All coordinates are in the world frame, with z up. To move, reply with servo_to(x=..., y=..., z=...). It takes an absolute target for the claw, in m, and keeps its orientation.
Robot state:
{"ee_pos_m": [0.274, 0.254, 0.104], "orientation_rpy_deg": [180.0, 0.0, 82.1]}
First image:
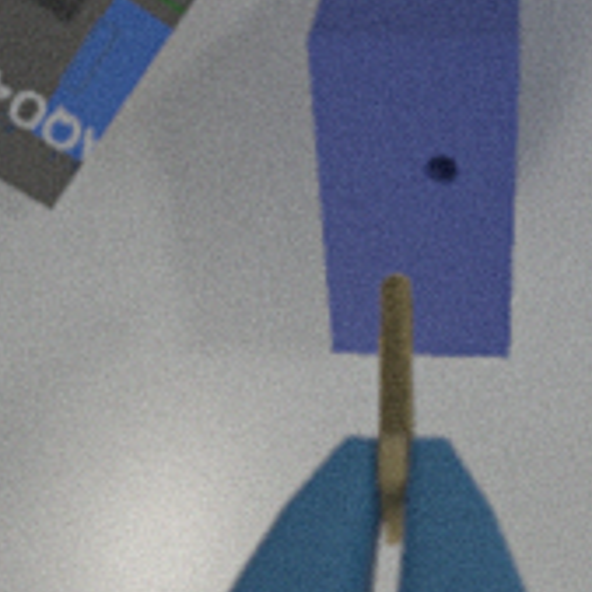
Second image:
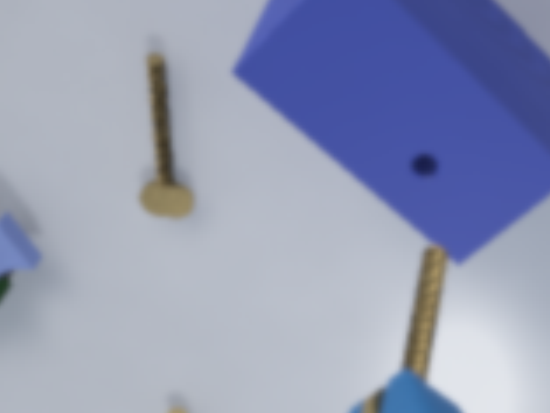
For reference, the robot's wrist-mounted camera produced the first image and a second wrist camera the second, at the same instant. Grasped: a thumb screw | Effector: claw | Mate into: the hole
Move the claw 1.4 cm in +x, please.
servo_to(x=0.288, y=0.254, z=0.104)
